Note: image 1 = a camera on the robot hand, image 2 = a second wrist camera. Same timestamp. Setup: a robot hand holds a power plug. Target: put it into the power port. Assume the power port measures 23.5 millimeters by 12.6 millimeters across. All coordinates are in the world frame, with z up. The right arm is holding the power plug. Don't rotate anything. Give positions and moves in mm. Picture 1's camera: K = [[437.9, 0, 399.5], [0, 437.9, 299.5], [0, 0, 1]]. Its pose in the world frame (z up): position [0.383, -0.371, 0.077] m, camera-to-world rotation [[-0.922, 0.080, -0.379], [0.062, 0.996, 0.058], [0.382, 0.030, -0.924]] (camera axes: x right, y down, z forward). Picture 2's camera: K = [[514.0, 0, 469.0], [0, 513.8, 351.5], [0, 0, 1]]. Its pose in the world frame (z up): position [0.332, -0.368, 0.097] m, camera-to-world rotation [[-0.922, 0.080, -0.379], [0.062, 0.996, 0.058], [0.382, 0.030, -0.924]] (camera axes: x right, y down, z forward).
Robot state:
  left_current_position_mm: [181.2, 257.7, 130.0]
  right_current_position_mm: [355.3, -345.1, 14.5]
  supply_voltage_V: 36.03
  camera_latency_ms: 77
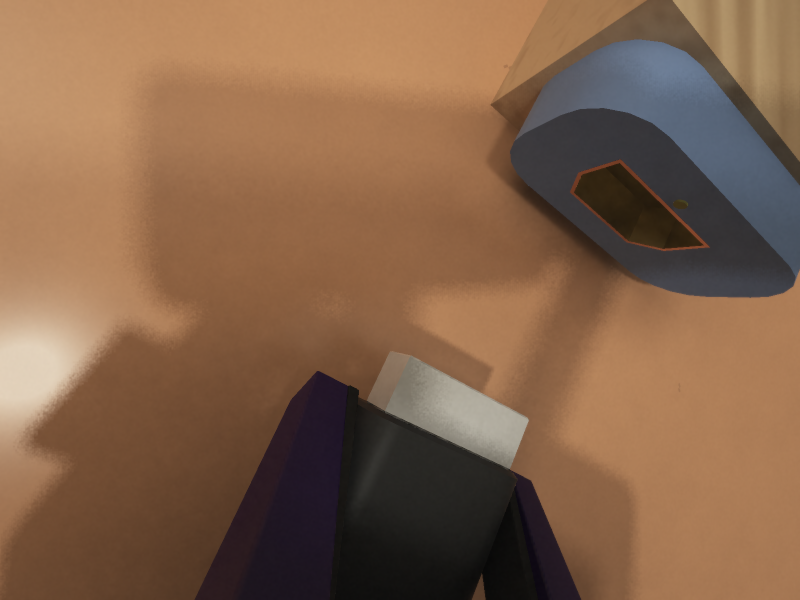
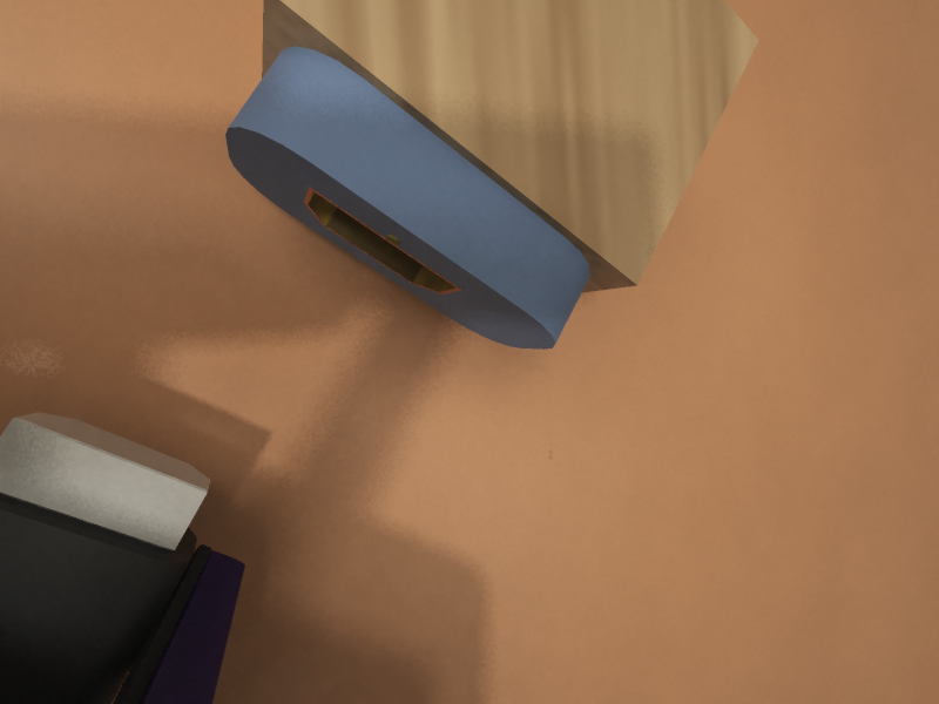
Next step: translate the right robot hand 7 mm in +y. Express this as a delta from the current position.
[0.0, 7.0, 0.0]

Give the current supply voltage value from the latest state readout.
36.03 V

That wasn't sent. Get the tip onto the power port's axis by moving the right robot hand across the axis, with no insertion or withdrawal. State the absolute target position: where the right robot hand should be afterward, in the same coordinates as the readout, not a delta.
[343.4, -336.9, 18.5]
